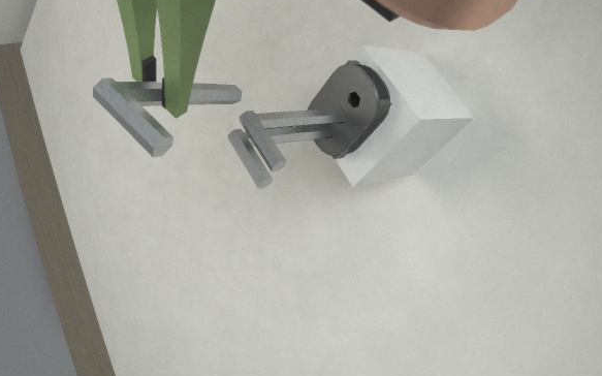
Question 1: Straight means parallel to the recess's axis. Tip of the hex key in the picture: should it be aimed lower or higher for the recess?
higher
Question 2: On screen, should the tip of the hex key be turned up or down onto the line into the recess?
up
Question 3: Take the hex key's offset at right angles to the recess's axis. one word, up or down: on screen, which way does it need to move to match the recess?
down
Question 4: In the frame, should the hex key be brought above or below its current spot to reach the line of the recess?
Below
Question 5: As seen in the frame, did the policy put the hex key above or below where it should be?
Above
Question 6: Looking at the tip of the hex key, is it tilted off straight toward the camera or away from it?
Away
